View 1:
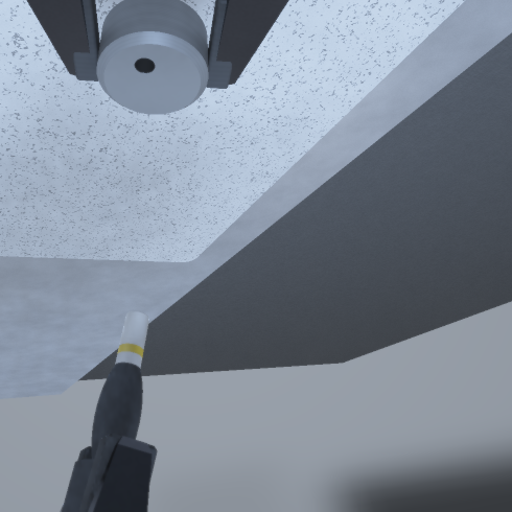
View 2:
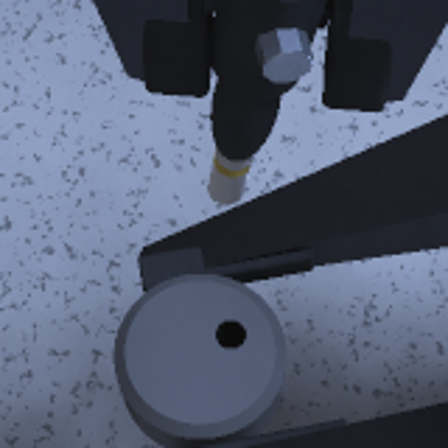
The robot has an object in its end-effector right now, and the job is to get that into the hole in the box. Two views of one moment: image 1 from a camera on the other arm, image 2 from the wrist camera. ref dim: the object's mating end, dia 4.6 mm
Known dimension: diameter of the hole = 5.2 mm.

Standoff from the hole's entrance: 67.3 mm
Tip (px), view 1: [137, 316]
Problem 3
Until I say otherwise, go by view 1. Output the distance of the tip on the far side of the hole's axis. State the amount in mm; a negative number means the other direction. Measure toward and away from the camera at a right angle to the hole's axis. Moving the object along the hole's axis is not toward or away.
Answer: +0.4
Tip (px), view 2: [225, 190]
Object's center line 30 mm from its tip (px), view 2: [260, 39]
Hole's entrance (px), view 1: [144, 65]
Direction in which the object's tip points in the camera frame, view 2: [-0.22, 0.39, 0.89]
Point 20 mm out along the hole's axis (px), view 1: [140, 124]
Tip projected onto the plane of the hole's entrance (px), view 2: [230, 345]
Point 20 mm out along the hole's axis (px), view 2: [229, 297]
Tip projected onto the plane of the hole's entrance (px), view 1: [152, 67]
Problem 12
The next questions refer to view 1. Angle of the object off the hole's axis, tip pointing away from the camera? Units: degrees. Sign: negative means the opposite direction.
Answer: +9
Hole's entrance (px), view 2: [230, 334]
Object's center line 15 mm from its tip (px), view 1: [122, 394]
